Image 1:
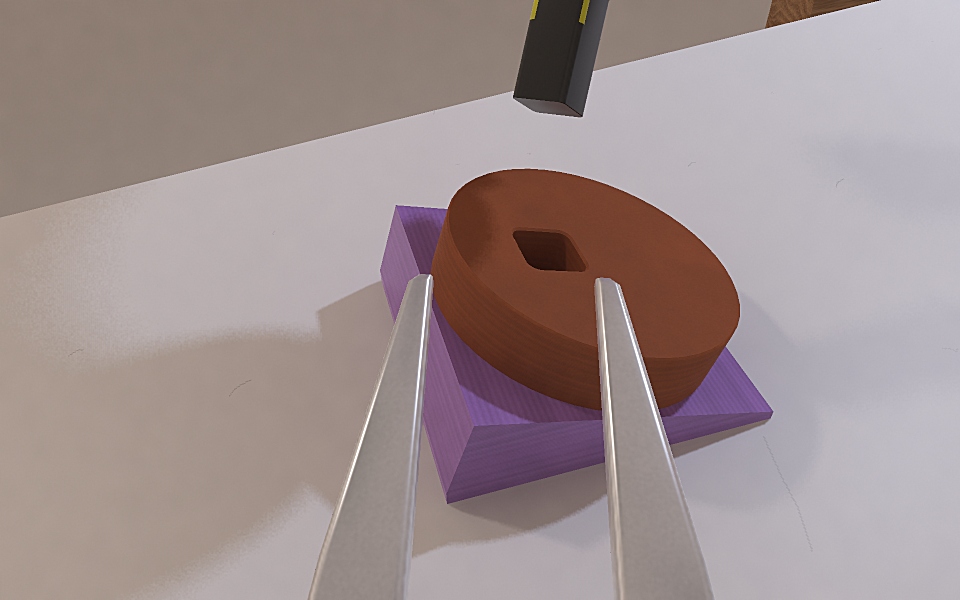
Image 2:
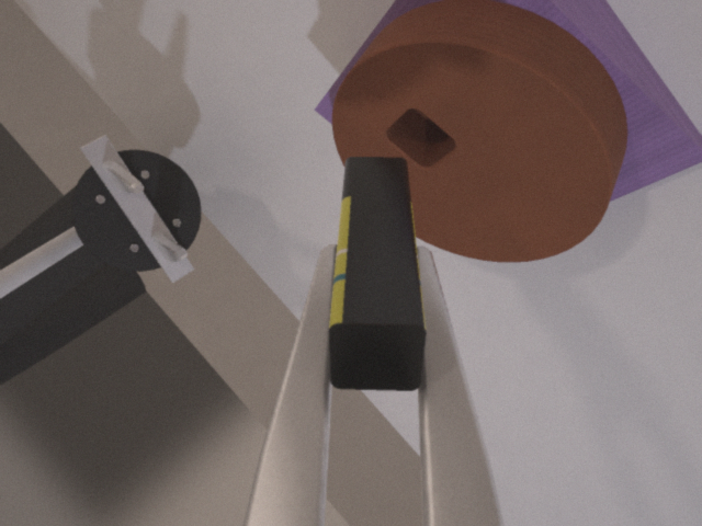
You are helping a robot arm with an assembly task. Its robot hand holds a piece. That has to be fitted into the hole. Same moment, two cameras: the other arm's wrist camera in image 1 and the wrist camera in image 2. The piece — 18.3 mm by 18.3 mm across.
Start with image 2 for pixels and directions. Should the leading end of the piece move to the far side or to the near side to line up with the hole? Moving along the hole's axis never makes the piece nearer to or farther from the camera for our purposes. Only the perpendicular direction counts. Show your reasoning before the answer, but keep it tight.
Image 2: tip at [375, 184], hole at [419, 140]
Image 1: tip at [547, 107], hole at [549, 249]
Let g be the gap along the axis, d the offset away from image 2's camera, and s the offset to the right in image 2
s ≈ -4.7 mm
In image 2 it looks 17.6 mm out along the axis: 0.74 g + 0.67 d + 0.01 s = 17.6
In image 1 it looks 41.2 mm out along the axis: 0.86 g - 0.36 d + 0.37 s = 41.2
Solving: g = 41.7 mm, d = -19.7 mm
Answer: far side
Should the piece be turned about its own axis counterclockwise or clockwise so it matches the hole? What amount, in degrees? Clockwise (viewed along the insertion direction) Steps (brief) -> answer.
Across its tip, its midline runs from [345, 184] to [406, 185]
Matched to the hole, that would run from [350, 168] to [399, 200]
So it's rolled about 35° counterclockwise
Answer: 35 degrees clockwise
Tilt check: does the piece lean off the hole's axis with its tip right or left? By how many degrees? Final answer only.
15 degrees left
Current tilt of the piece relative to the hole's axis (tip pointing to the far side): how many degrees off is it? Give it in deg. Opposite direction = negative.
30
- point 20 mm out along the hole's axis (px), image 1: [570, 199]
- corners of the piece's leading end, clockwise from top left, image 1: [510, 96], [562, 102], [584, 118], [534, 112]
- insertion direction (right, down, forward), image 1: [-0.27, 0.76, 0.60]
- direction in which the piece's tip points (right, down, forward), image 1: [-0.22, 0.97, 0.07]
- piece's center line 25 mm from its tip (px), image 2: [375, 228]
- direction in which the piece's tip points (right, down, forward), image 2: [0.03, -0.58, 0.81]
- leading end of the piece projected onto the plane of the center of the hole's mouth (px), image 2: [429, 98]
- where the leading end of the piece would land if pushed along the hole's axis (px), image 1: [509, 215]
